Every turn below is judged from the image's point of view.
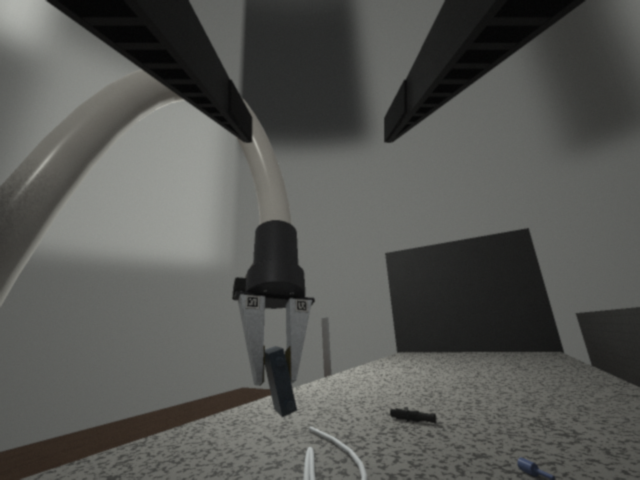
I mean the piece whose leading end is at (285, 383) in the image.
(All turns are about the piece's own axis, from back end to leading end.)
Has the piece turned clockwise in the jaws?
No
